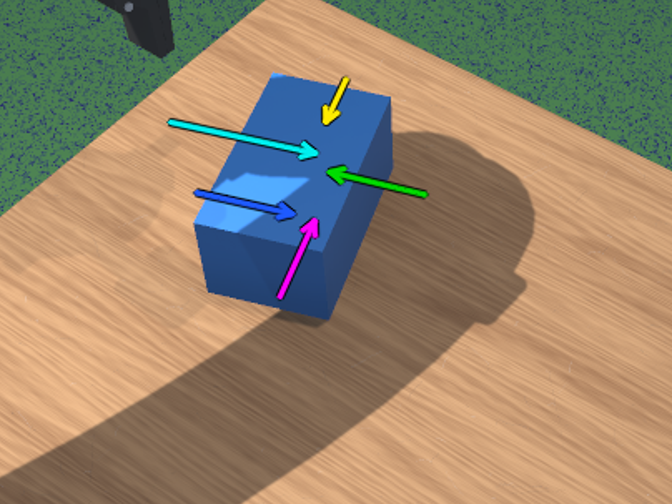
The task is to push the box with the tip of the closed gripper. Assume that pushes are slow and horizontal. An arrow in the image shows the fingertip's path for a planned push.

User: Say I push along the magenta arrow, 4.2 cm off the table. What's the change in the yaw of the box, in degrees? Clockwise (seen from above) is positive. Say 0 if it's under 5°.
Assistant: -7
